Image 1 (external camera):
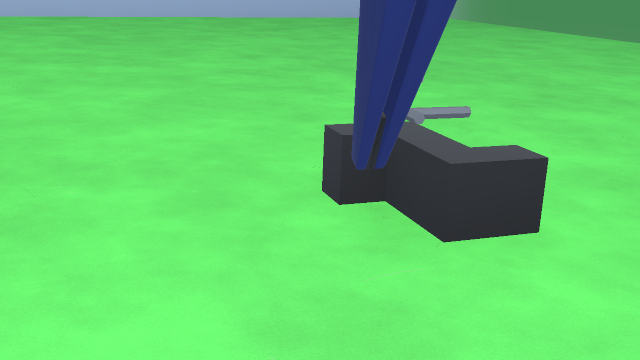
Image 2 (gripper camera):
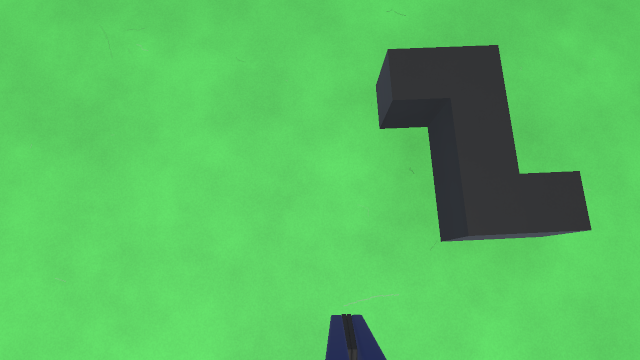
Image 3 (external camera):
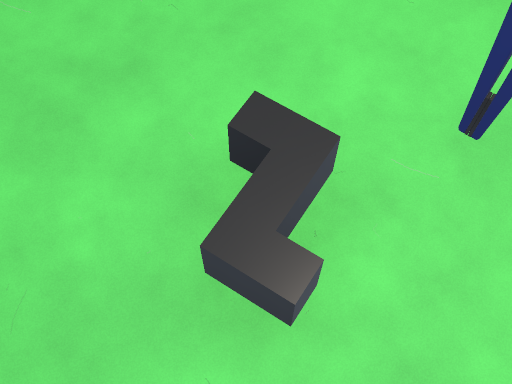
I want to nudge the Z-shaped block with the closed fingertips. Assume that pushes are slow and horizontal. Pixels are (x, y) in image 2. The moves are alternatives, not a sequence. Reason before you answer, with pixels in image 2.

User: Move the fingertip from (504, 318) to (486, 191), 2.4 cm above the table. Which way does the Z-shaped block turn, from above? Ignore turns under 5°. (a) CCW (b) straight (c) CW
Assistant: Center of mass: (468, 147)
Looking along the push, its line passes 0.2 cm right of the center of mass.
That leaves almost no lever to turn it.
Answer: b

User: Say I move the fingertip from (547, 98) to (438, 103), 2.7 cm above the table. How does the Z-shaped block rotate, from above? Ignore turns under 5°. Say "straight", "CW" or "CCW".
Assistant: Center of mass: (468, 147)
Looking along the push, its line passes 1.7 cm right of the center of mass.
Pushing on the right turns it counterclockwise.
Answer: CCW

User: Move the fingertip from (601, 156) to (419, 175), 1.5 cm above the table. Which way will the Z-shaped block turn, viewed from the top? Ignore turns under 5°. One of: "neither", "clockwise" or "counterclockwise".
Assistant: Center of mass: (468, 147)
Looking along the push, its line passes 1.0 cm left of the center of mass.
Pushing on the left turns it clockwise.
Answer: clockwise
